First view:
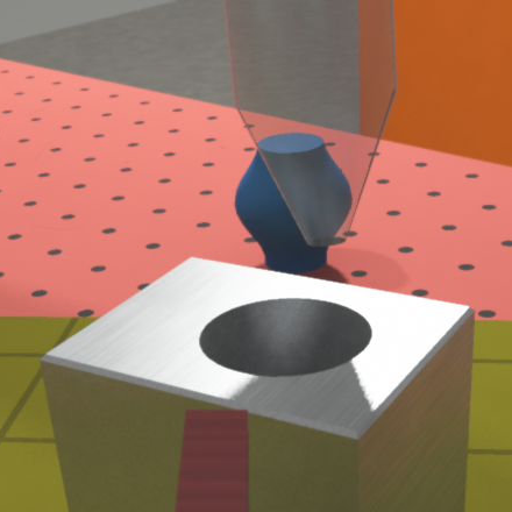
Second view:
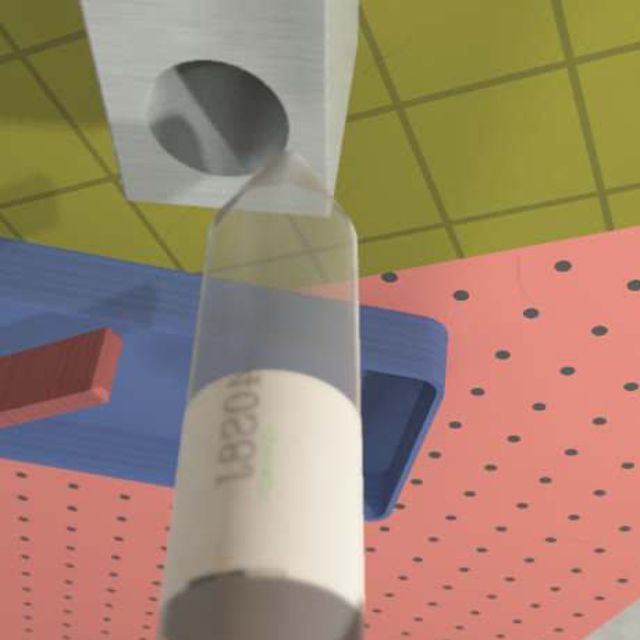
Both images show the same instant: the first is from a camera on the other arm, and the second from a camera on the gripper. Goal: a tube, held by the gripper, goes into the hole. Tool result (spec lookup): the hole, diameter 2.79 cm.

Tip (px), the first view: (326, 241)
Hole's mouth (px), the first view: (285, 334)
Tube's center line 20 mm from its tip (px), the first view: (317, 116)
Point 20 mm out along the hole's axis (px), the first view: (279, 215)
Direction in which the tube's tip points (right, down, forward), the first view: [0.10, 0.91, 0.41]
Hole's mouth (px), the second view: (217, 121)
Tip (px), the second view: (287, 164)
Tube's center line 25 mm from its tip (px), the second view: (282, 254)
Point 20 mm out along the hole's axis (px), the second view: (197, 195)
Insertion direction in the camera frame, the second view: [0.11, -0.83, 0.54]
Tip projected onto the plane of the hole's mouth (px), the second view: (294, 128)
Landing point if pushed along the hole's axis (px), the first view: (328, 297)
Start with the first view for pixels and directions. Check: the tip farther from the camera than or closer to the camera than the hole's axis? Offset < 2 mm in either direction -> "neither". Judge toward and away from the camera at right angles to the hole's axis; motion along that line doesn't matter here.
Farther
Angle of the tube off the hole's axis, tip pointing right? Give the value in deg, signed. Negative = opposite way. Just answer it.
3
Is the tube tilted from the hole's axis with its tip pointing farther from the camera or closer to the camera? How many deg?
9° closer
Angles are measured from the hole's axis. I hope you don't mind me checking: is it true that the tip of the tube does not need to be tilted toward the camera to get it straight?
Yes
